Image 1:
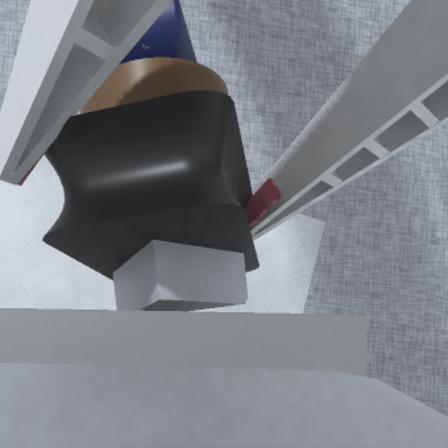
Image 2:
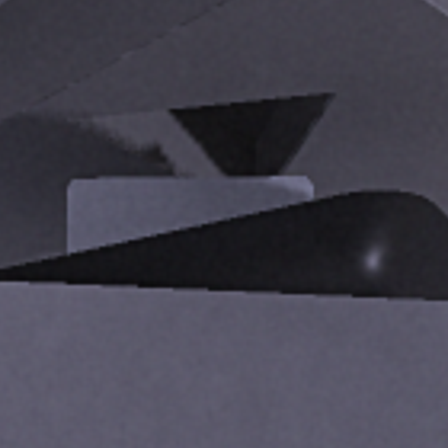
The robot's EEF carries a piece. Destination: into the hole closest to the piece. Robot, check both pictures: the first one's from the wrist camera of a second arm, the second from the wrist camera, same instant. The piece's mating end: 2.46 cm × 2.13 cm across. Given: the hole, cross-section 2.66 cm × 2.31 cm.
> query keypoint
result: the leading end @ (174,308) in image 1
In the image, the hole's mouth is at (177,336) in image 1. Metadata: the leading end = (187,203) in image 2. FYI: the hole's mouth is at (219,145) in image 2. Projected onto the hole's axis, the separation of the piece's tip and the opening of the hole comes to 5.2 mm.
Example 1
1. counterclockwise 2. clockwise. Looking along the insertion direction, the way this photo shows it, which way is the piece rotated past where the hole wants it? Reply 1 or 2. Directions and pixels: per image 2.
2
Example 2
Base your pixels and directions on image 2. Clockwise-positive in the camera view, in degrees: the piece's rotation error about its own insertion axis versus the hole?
18°
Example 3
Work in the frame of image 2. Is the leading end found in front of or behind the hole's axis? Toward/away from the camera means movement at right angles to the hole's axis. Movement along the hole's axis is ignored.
Behind
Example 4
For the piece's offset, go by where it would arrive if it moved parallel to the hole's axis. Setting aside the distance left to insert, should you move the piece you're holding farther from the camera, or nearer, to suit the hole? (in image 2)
Nearer
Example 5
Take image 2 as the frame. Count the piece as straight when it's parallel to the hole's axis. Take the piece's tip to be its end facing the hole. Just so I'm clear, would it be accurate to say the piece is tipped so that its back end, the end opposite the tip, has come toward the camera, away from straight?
No
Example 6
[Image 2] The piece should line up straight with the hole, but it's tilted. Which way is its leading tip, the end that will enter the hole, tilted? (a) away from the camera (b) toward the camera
b
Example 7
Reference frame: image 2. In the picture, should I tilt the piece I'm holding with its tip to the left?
No
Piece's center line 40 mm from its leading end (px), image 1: (152,80)
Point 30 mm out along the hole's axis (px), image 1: (179,157)
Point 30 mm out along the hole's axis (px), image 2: (208,419)
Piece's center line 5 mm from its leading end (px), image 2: (188,248)
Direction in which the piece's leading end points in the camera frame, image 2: [-0.03, -0.95, 0.31]
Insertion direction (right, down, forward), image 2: [0.04, -0.92, 0.39]
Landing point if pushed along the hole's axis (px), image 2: (189,159)
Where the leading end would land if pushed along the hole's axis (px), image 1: (174,338)
